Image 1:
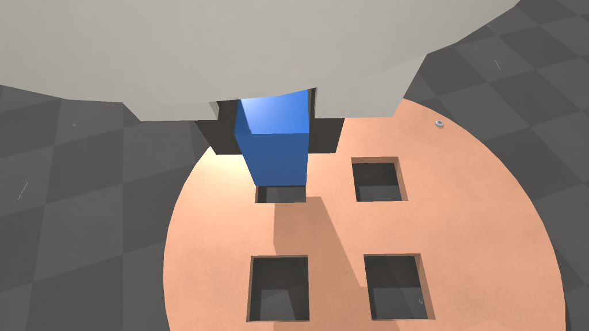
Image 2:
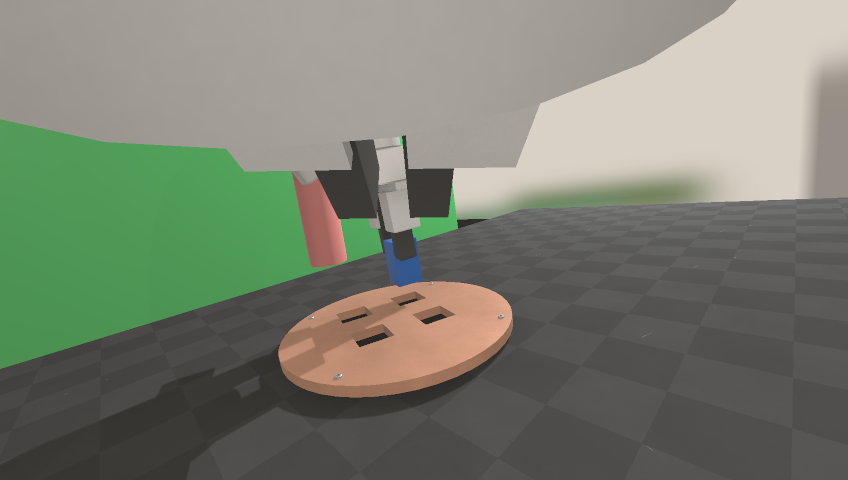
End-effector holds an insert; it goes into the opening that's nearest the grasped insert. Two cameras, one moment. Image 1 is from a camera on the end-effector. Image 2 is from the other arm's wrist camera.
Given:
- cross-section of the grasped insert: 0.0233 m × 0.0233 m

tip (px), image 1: [281, 163]
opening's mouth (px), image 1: [281, 179]
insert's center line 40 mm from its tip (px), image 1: [273, 106]
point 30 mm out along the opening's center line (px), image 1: [276, 149]
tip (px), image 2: [406, 281]
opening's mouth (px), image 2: [407, 298]
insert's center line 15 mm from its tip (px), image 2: [403, 265]
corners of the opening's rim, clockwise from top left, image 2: [390, 298], [414, 291], [426, 298], [400, 306]
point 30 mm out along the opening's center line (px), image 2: [403, 267]
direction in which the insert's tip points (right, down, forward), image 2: [0.15, 0.97, 0.18]
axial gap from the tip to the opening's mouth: 17 mm
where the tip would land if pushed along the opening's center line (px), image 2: [408, 298]
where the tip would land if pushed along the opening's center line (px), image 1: [283, 178]

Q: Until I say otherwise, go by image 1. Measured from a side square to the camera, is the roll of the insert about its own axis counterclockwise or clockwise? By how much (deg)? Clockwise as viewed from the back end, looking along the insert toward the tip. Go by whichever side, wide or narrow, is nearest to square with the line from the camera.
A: clockwise, 8.2°

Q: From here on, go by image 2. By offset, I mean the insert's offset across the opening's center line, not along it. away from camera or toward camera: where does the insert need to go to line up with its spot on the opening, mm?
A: away from camera, 1 mm

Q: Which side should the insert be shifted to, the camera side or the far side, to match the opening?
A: The far side, 1 mm.
